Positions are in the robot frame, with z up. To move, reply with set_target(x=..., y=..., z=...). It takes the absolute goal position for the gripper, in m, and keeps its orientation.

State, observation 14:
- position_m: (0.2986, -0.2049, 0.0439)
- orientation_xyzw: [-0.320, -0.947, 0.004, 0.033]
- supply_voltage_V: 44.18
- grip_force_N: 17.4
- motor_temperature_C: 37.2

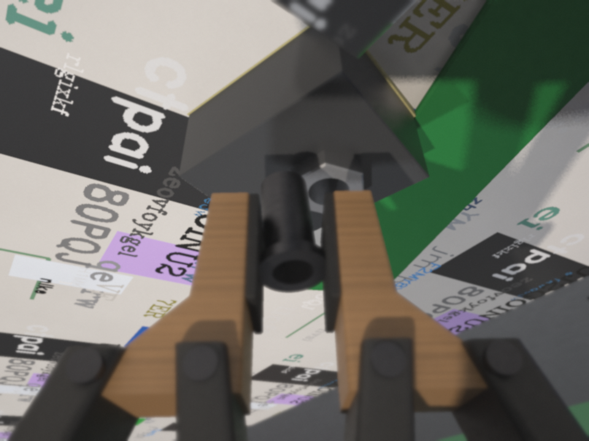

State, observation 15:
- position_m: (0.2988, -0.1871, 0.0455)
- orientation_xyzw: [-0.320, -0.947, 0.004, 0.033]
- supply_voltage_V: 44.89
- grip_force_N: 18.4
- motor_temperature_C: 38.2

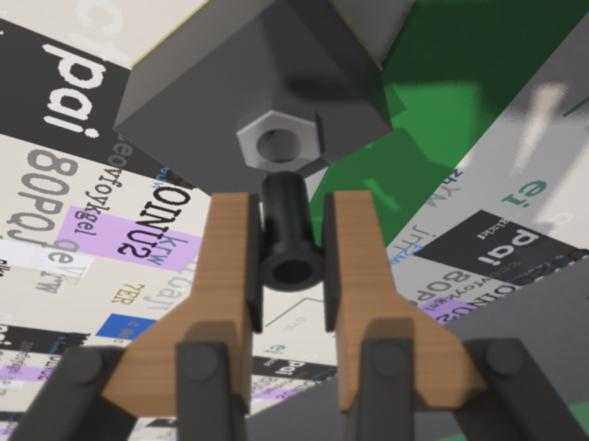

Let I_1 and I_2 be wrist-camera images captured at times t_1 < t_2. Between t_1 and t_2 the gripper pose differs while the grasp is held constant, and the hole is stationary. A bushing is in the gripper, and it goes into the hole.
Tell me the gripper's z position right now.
0.0455
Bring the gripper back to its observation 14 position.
set_target(x=0.2986, y=-0.2049, z=0.0439)
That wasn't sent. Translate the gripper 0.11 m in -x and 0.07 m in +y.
set_target(x=0.1888, y=-0.1171, z=0.0455)
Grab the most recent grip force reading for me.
18.4 N
